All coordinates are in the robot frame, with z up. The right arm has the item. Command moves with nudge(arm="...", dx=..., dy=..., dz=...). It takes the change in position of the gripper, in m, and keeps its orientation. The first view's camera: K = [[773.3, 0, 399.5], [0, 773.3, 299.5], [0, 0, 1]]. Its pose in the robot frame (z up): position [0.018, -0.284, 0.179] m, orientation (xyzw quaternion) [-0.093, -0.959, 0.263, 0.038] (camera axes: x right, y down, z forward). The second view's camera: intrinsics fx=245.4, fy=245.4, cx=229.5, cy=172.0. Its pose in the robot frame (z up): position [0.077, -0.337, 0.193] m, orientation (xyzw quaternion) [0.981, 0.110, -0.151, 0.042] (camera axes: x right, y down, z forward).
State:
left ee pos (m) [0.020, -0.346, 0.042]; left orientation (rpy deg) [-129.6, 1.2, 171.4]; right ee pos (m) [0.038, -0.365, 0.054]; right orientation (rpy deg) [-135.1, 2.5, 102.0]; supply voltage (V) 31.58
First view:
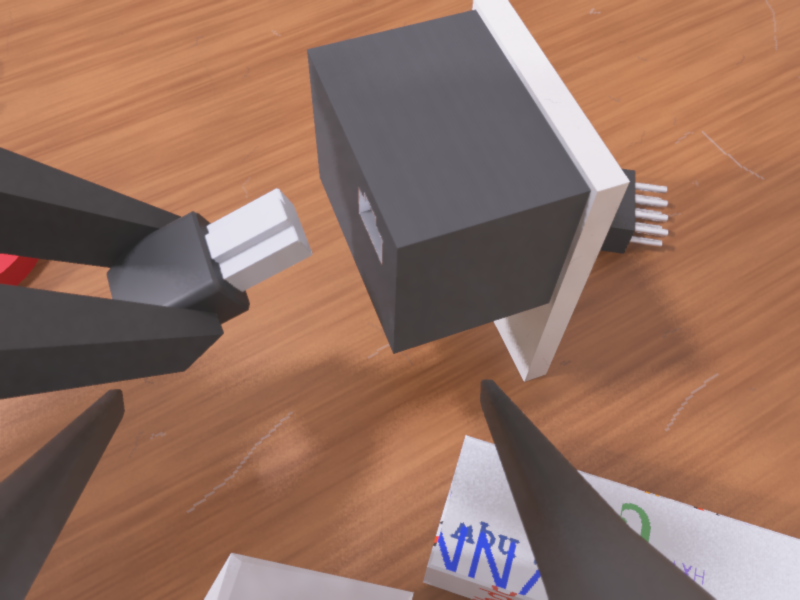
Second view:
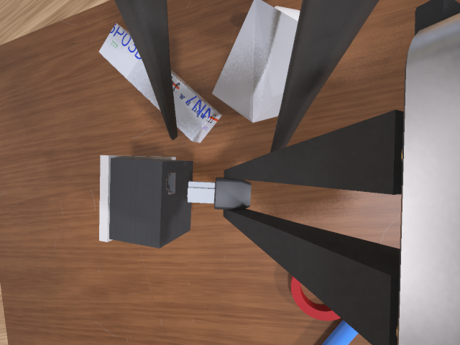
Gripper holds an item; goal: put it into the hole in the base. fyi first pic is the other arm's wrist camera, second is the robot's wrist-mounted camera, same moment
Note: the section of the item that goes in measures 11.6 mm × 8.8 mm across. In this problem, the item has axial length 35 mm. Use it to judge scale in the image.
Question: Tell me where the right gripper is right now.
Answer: [0.038, -0.365, 0.054]
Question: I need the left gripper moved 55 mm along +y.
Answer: nudge(arm="left", dx=0.000, dy=0.055, dz=0.000)
